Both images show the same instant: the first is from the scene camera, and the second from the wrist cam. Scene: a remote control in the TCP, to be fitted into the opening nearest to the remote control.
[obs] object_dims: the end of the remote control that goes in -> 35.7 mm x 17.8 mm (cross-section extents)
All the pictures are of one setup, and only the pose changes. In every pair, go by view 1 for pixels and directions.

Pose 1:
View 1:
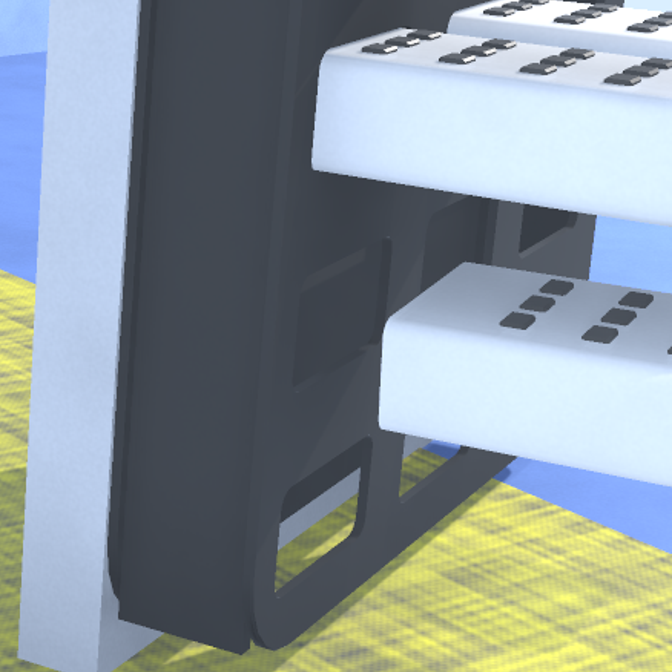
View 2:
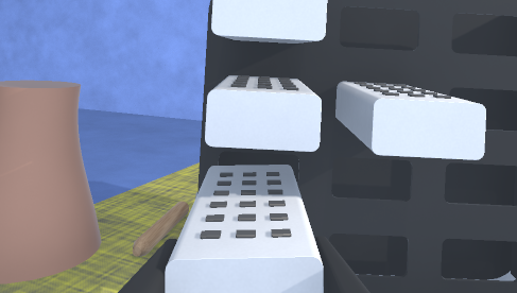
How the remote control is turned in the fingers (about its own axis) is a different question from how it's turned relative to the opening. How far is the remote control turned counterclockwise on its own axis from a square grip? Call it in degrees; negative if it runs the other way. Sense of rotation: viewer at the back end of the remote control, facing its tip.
0.0

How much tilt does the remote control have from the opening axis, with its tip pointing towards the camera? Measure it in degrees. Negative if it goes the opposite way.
0.0
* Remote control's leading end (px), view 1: [424, 343]
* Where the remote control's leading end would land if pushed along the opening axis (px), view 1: [335, 325]
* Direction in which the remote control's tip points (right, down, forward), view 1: [-0.84, -0.17, 0.52]
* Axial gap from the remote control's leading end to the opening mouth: 14.8 mm

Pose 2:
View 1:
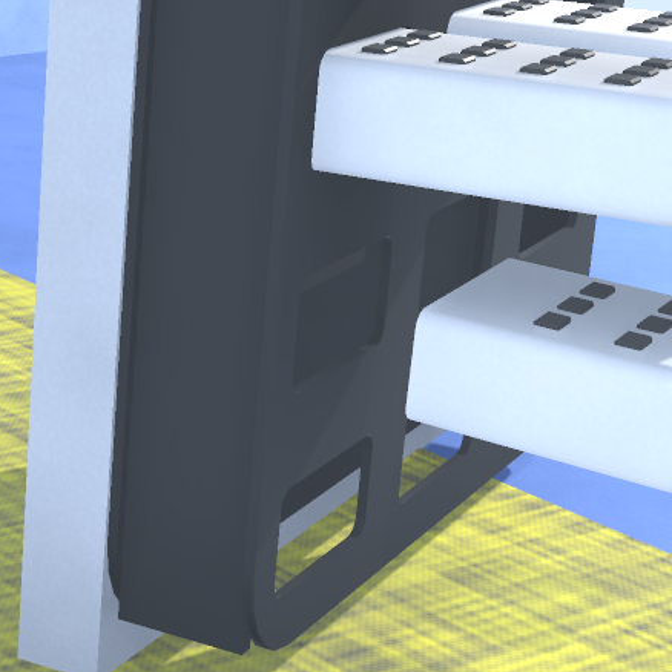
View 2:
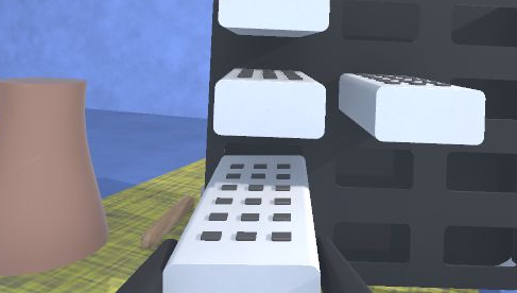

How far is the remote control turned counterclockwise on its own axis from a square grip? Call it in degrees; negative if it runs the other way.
0.1

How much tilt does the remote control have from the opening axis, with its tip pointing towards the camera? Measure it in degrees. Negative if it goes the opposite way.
-2.5
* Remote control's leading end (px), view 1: [460, 336]
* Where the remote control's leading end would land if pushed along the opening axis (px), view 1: [343, 313]
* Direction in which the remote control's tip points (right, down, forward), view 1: [-0.80, -0.24, 0.55]
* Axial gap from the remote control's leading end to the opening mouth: 19.4 mm

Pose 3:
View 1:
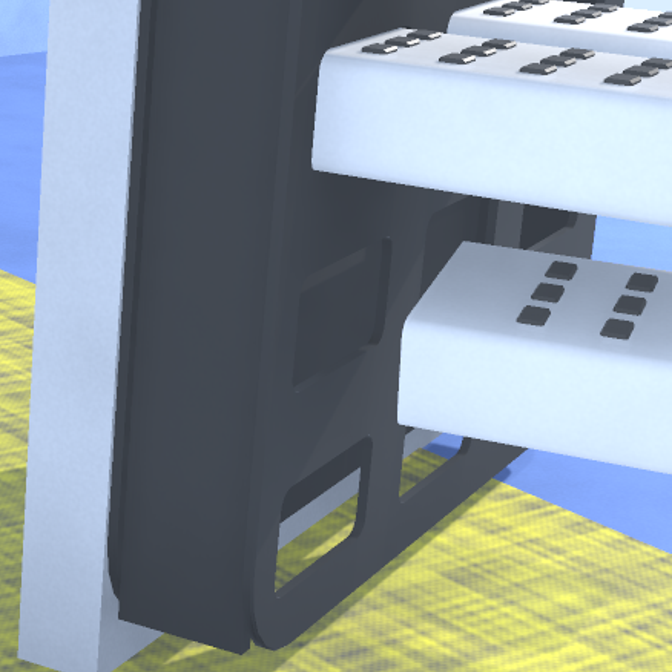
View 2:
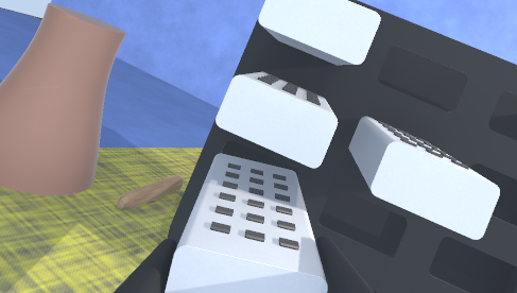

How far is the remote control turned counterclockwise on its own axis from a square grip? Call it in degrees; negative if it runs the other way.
-14.1

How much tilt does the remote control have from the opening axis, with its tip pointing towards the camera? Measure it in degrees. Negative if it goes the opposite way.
5.7
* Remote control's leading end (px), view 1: [432, 330]
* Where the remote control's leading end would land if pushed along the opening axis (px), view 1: [344, 312]
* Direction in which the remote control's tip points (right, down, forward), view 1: [-0.89, -0.16, 0.43]
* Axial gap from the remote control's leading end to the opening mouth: 14.7 mm

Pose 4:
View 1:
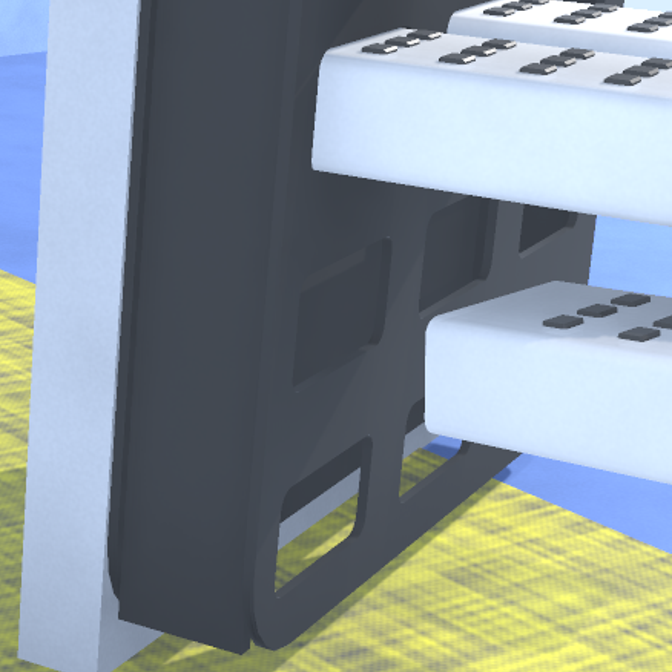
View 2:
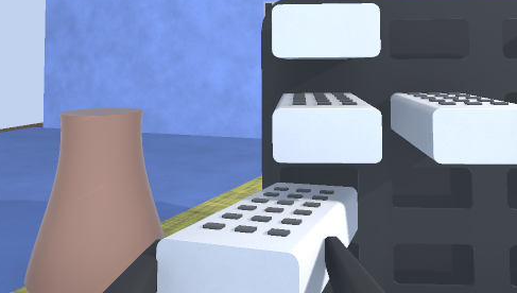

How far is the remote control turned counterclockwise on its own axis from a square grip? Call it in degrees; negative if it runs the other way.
-1.4

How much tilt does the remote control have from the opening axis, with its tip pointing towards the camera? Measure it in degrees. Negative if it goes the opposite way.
-15.9
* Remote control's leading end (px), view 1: [495, 354]
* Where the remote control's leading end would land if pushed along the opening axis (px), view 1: [335, 322]
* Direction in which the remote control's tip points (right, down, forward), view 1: [-0.66, -0.15, 0.73]
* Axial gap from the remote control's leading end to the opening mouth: 26.1 mm

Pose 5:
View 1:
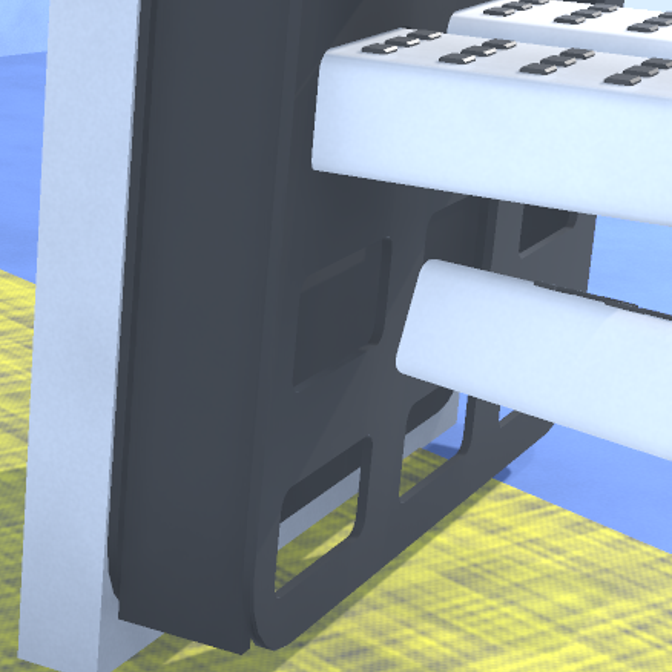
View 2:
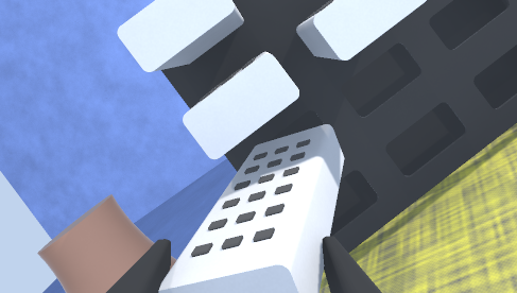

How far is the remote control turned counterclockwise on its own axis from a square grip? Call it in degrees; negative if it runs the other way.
21.7

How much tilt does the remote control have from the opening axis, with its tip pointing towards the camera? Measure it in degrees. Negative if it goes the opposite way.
-17.3
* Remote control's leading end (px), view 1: [476, 328]
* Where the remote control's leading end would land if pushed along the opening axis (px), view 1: [349, 303]
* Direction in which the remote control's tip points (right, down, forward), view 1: [-0.62, -0.24, 0.74]
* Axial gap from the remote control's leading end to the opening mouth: 21.0 mm
